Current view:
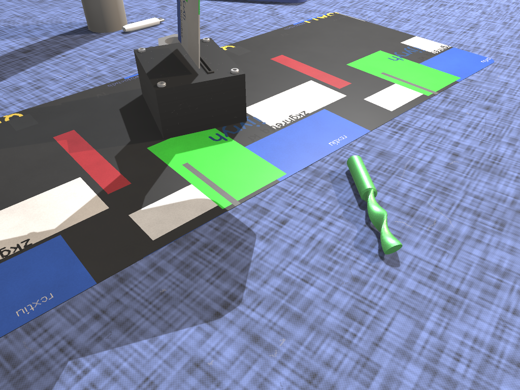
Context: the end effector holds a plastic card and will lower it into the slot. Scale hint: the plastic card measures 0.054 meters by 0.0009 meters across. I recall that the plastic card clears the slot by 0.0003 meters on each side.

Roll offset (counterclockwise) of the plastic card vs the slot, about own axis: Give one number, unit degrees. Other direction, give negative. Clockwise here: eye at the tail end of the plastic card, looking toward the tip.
0

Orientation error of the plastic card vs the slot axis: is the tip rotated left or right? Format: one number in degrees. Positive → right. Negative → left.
-5

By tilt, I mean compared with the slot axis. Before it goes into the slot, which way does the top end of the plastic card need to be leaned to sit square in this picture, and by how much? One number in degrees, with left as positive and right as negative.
5°

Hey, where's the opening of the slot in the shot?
[198, 56]

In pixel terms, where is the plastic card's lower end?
[188, 53]

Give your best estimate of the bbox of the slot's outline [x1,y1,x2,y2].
[187, 44, 210, 70]

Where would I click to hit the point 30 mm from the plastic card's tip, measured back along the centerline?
[187, 11]

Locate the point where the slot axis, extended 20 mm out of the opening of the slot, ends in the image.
[196, 29]

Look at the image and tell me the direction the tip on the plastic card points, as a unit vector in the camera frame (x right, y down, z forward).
[-0.08, 0.77, 0.63]

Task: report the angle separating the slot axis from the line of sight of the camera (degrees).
68°

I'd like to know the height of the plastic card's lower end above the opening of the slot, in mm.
3 mm

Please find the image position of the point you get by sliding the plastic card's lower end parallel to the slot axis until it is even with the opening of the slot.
[188, 57]

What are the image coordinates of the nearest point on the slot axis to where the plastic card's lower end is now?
[198, 52]
